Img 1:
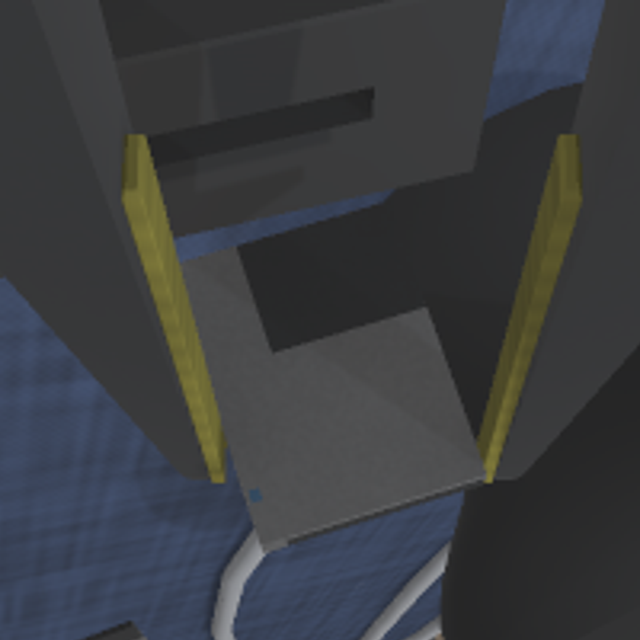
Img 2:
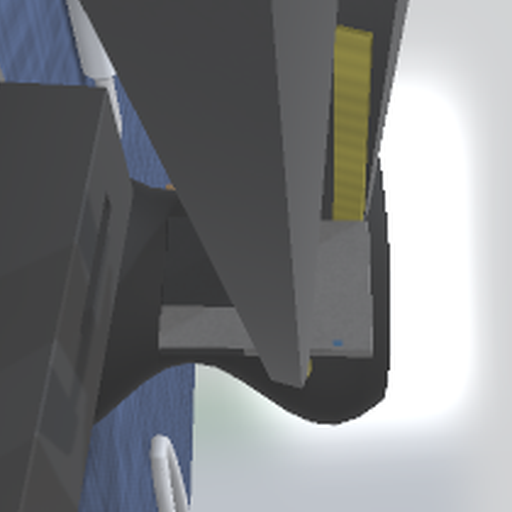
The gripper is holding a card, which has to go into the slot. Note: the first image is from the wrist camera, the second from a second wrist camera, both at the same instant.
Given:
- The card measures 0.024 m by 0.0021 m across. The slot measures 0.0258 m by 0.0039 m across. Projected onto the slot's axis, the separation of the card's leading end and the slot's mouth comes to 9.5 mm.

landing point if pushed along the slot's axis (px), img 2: [101, 280]
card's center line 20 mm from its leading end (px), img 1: [338, 409]
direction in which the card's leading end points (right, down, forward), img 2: [-1.00, -0.01, -0.06]
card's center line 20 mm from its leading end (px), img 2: [293, 285]
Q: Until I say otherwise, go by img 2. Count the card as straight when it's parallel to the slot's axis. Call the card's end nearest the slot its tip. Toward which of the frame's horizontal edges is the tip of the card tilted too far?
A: Toward the bottom edge
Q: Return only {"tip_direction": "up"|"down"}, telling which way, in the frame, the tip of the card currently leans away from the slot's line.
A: {"tip_direction": "down"}
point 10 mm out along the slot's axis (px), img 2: [163, 269]
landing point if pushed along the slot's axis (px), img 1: [257, 160]
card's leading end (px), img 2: [163, 283]
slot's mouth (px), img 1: [252, 129]
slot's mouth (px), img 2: [96, 265]
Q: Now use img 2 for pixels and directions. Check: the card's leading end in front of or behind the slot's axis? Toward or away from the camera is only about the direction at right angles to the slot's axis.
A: behind
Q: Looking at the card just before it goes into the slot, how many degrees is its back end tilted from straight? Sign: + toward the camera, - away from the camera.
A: -3°
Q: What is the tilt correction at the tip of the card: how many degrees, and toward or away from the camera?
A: 3° away from the camera
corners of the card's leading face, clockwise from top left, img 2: [167, 216], [169, 225], [159, 354], [157, 347]
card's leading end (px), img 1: [279, 238]
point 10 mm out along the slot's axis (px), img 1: [276, 215]
